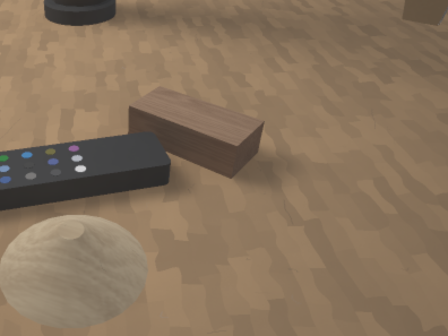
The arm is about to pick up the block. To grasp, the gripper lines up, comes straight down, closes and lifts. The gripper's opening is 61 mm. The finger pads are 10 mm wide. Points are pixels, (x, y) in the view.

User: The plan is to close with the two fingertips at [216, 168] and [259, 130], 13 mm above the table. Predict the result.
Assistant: It's held firmly, and lifts cleanly.
